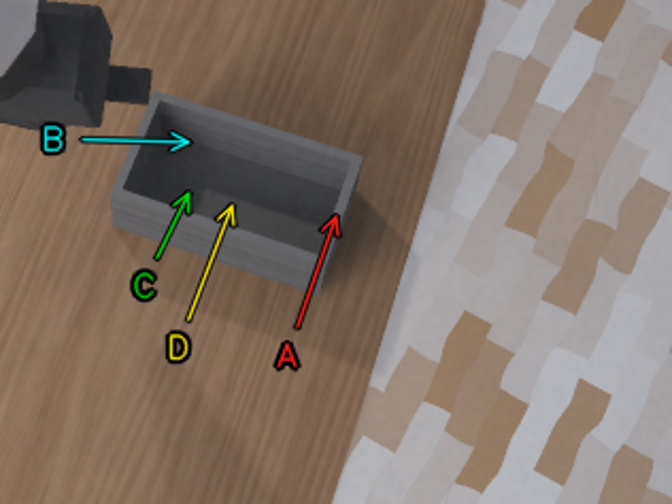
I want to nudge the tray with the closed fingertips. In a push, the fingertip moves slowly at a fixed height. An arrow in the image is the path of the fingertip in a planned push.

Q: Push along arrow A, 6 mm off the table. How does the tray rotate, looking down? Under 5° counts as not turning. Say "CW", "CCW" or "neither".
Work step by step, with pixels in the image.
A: The push goes from [297, 327] to [335, 217].
In the image, it goes mostly up.
The center of mass is at [235, 195]. Projected to the push's height, it's at [235, 201].
The push's line passes right of the center of mass.
Pushing up, right of the center of mass, turns it counterclockwise.
Answer: CCW
